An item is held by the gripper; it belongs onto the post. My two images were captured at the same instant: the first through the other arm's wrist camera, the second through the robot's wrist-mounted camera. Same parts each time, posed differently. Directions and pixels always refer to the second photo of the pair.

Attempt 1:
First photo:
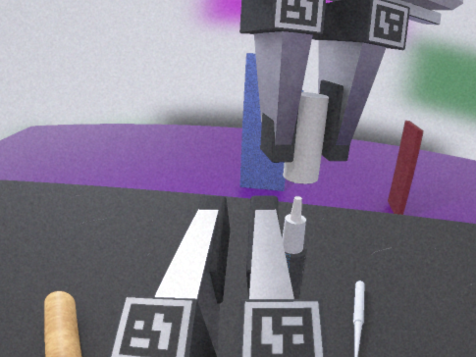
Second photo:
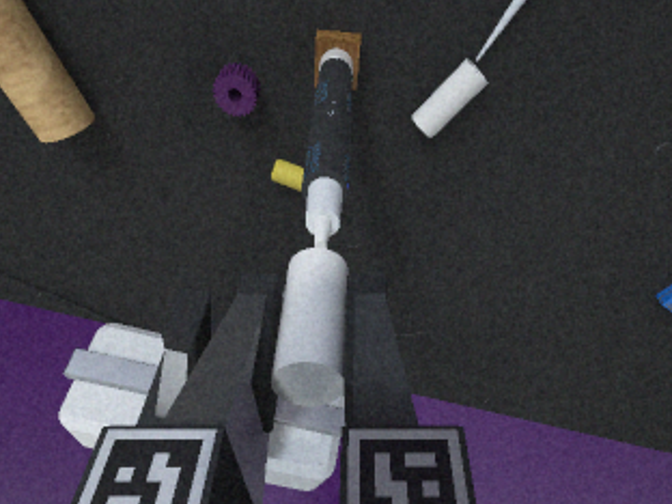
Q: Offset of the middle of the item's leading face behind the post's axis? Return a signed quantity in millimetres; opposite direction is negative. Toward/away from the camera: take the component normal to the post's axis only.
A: 0.0

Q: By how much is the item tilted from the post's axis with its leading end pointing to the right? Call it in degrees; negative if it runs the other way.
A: 0

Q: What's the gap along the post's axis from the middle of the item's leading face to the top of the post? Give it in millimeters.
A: 10.1 mm

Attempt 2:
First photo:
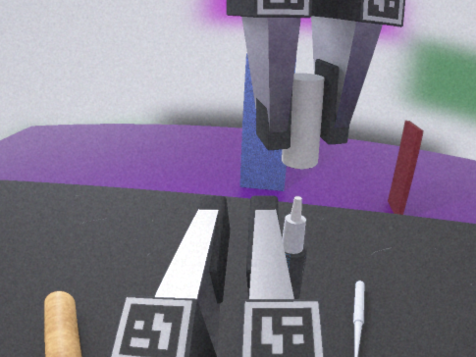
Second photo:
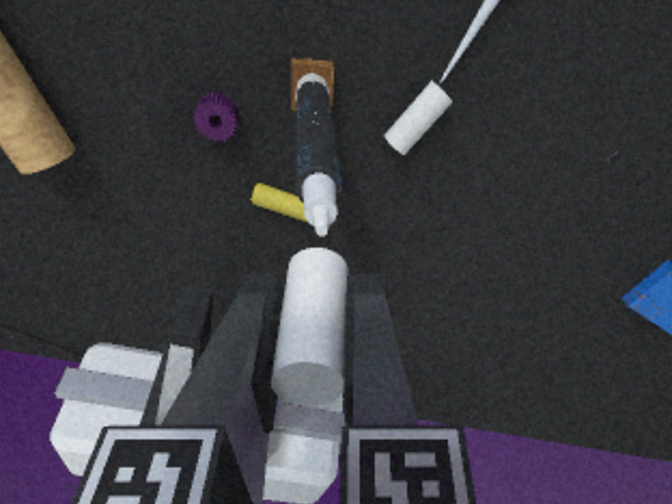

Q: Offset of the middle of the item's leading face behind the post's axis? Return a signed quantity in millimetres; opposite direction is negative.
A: +0.9

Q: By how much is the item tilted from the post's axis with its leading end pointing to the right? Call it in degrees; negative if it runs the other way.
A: +5

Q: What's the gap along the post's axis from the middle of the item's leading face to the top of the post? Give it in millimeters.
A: 18.0 mm

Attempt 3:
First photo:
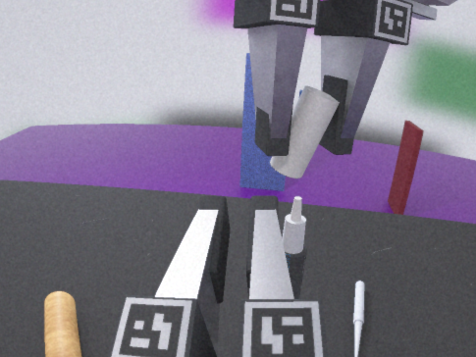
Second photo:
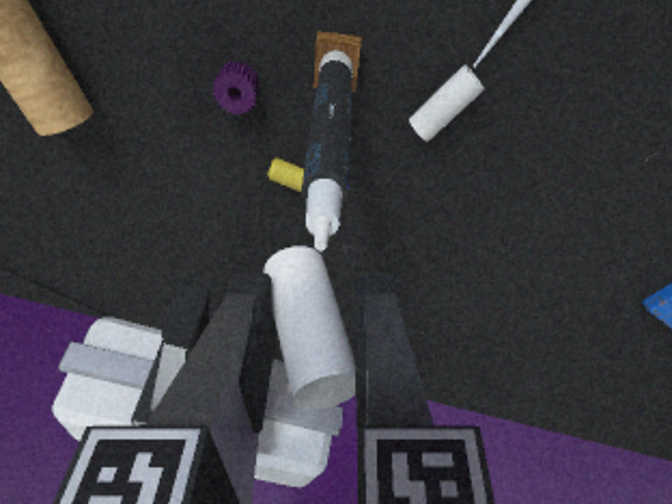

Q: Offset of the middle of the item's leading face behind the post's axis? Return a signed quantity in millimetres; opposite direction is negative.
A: -2.4

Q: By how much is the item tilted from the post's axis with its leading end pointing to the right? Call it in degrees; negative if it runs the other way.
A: -17

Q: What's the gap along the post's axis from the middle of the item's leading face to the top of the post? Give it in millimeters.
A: 13.0 mm

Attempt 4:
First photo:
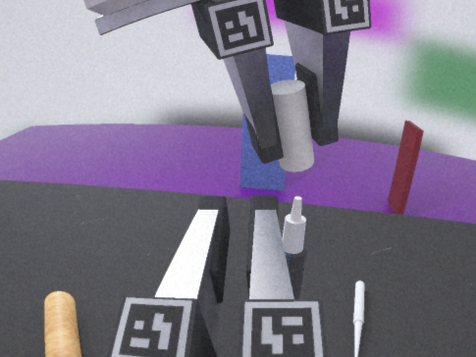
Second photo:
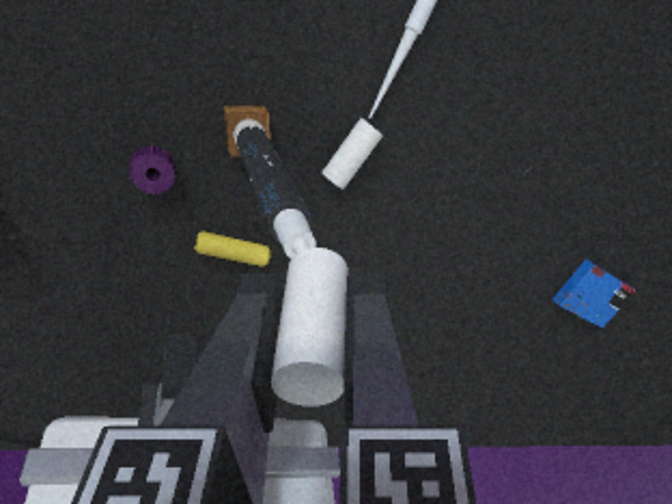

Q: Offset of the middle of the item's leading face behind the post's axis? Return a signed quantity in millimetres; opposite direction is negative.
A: -5.5

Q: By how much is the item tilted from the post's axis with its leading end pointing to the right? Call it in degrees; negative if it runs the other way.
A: +19

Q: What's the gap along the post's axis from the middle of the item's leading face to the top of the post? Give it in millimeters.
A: 15.0 mm
